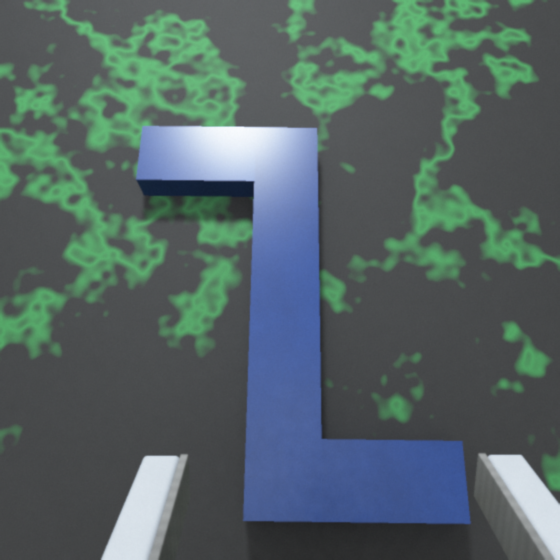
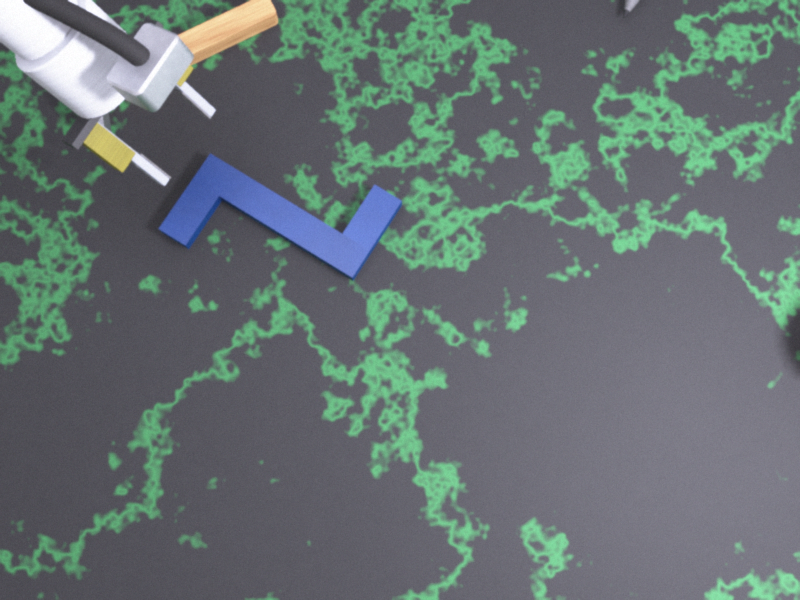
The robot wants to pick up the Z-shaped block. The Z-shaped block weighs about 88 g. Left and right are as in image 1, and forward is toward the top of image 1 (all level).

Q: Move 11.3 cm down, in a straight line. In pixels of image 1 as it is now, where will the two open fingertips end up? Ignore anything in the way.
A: (235, 475) and (373, 474)

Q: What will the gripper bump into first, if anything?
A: The Z-shaped block
